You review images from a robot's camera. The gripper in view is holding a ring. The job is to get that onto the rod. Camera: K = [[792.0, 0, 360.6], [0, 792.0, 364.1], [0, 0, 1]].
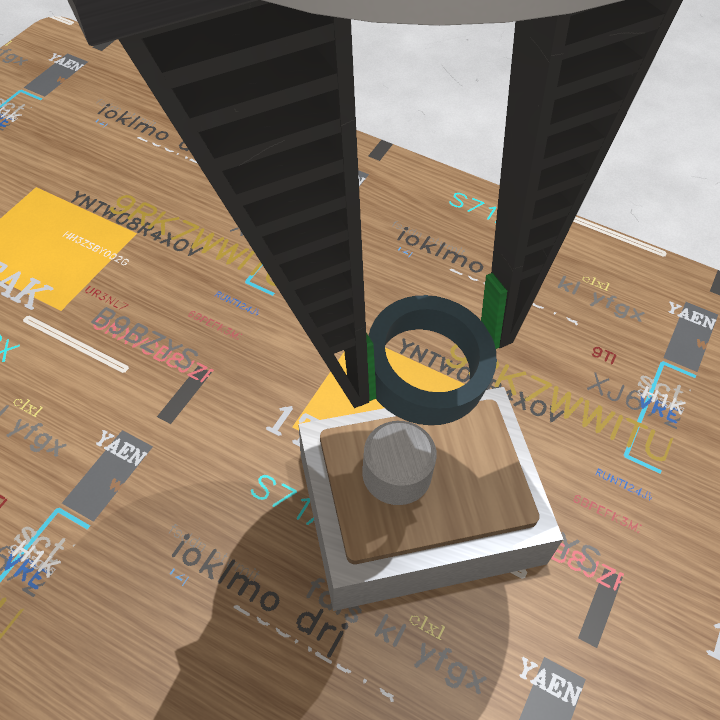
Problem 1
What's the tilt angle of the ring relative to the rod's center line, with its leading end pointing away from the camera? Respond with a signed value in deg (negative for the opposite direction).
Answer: 3
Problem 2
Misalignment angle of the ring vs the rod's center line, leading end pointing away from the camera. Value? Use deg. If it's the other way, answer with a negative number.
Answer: 3
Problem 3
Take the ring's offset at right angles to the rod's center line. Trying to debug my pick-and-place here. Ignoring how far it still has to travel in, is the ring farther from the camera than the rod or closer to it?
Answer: Closer
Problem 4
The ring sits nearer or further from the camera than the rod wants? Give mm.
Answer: Nearer, 3.4 mm.
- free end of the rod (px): (400, 449)
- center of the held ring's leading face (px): (424, 368)
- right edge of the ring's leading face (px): (485, 382)
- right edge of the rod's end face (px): (430, 454)
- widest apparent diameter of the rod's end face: 61 px
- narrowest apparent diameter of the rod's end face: 53 px
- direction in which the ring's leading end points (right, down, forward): [-0.14, 0.50, 0.86]
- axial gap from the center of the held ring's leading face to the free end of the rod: 51.7 mm
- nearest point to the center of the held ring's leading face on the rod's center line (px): (415, 356)
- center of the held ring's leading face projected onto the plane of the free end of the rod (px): (408, 460)
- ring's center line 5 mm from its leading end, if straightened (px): (426, 357)
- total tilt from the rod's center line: 7°
